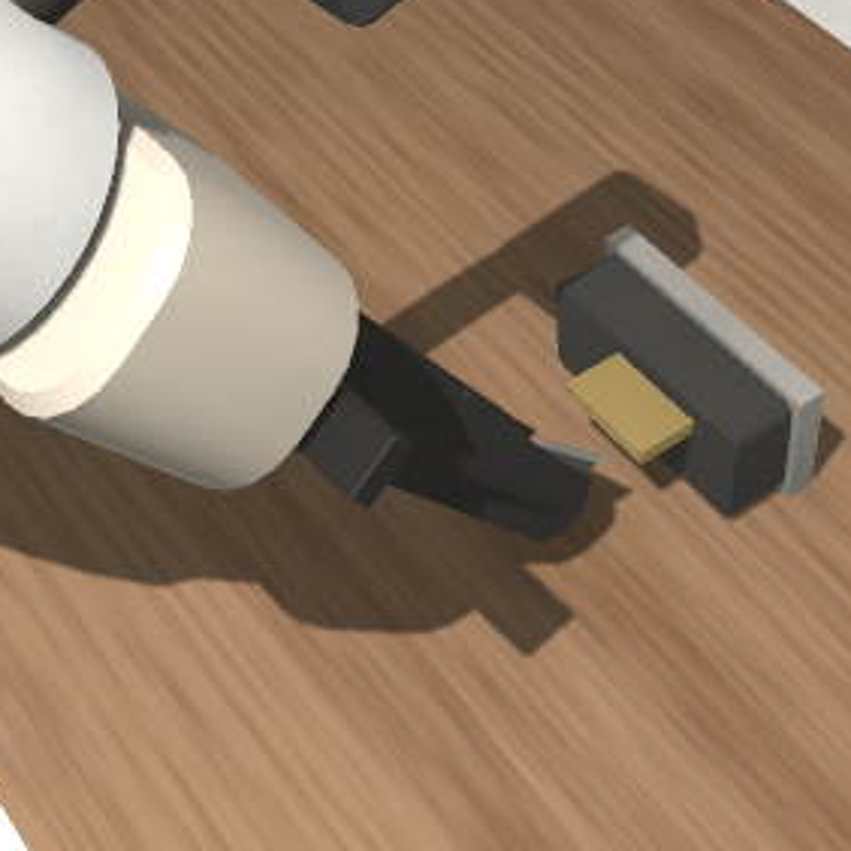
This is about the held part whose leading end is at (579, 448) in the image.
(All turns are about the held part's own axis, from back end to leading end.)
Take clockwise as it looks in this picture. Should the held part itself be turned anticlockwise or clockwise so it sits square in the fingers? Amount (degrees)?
24° clockwise
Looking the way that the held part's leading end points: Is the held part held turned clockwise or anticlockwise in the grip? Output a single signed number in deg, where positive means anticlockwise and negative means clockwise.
24
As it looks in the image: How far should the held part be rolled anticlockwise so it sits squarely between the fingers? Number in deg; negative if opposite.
-24
